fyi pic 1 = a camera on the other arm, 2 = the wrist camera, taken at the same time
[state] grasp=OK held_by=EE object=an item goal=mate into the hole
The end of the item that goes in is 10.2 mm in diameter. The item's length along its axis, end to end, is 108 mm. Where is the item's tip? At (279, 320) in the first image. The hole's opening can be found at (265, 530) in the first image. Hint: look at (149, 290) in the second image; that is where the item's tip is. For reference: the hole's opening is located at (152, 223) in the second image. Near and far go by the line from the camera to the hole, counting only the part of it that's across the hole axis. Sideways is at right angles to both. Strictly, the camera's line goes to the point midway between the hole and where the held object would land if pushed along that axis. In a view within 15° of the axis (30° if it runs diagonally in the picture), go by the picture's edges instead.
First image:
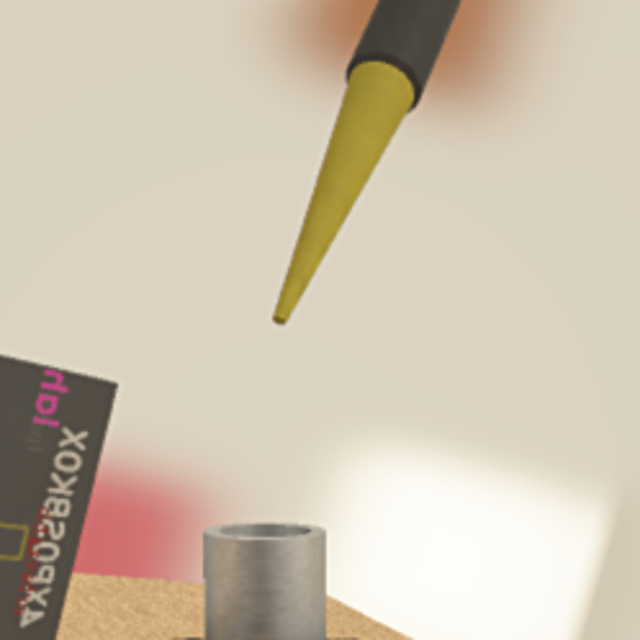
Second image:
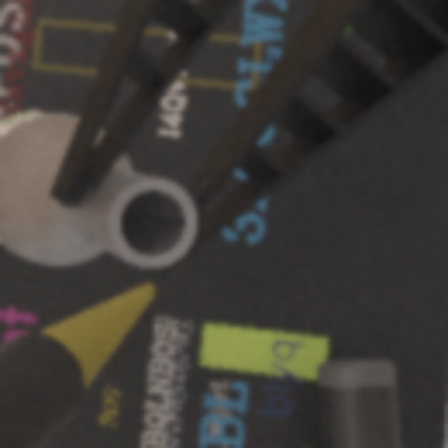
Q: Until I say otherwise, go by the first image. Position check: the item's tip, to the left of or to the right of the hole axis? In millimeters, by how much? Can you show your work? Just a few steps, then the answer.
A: Tip at (279, 320), hole at (265, 530)
Gap along the axis ≈ 26.8 mm
Pushed straight in, it lands at (278, 519)
Its miss has a component of 13.7 px to the right
Scale that way ≈ 7.63 px/mm
Offset = 13.7 / 7.63 = 1.8 mm
Answer: 1.8 mm right

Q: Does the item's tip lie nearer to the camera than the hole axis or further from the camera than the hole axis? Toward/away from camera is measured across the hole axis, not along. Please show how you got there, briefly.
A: The first image: tip at (279, 320), hole at (265, 530)
The second image: tip at (149, 290), hole at (152, 223)
Let g be the gap along the axis, d the offset away from the first image's camera, and s the offset to the right in the first image
s ≈ 1.8 mm
In the first image it looks 28.1 mm out along the axis: 0.99 g + 0.14 d = 28.1
In the second image it looks 9.8 mm across the axis (down is positive): 0.95 d - 0.32 s = 9.8
Solving: g = 26.8 mm, d = 10.9 mm
Answer: further

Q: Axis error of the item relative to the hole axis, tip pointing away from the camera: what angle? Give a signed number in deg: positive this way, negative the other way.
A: -27

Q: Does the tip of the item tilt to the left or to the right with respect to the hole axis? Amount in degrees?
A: 21° left
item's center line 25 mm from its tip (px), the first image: (341, 180)
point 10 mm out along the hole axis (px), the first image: (265, 450)
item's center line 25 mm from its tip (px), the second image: (92, 336)
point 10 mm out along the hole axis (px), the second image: (169, 229)
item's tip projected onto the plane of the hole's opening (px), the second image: (106, 267)

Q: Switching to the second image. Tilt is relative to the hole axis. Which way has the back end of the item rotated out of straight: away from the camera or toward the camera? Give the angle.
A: Toward the camera, 28°

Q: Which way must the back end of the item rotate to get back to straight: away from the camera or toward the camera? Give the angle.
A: Away from the camera, 28°

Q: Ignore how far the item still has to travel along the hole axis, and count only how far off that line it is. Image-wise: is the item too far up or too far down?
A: Too far down
